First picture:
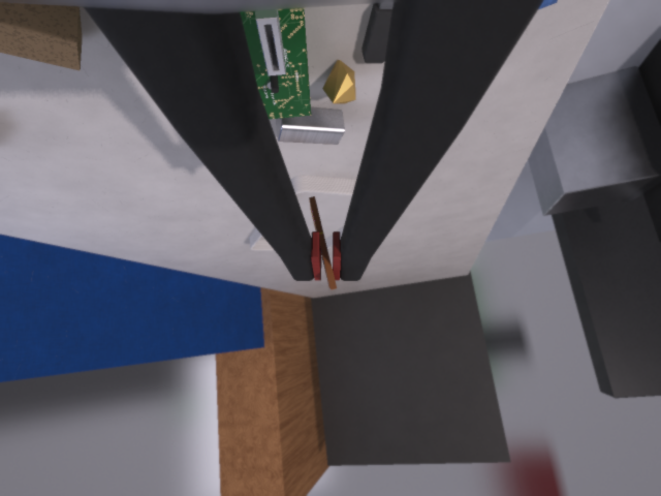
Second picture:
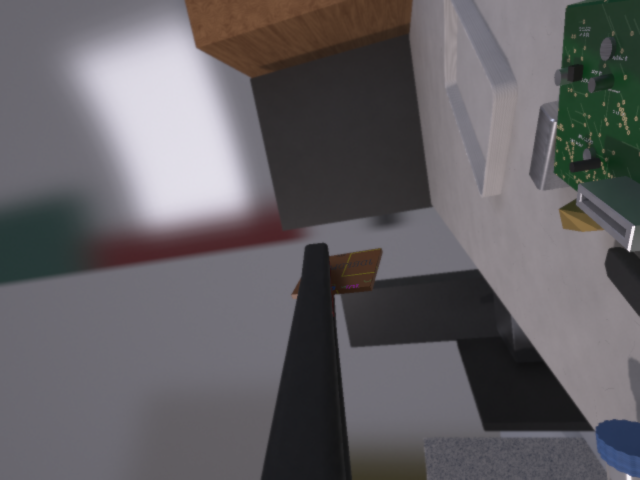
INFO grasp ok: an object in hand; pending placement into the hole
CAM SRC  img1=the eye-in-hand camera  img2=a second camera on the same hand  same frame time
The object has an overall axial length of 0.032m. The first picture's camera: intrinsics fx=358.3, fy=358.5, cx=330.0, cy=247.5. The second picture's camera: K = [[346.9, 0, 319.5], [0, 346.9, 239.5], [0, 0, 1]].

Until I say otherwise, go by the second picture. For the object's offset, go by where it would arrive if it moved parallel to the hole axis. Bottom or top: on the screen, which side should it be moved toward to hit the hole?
top

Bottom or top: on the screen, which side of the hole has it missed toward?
bottom

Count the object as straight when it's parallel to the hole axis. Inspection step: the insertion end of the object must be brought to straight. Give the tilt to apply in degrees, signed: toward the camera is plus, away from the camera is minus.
-12°

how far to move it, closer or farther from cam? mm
closer, 5.4 mm

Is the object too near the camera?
No
